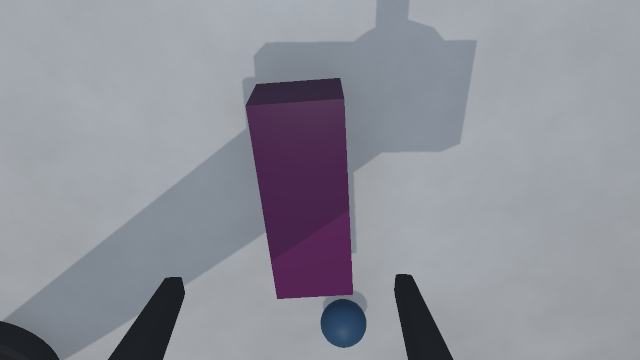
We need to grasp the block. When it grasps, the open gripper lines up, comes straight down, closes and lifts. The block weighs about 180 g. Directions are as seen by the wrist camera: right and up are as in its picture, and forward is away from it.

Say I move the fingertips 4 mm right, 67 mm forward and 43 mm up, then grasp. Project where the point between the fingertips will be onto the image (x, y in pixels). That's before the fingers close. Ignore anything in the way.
(307, 158)

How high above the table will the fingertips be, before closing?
40 mm

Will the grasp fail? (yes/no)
yes
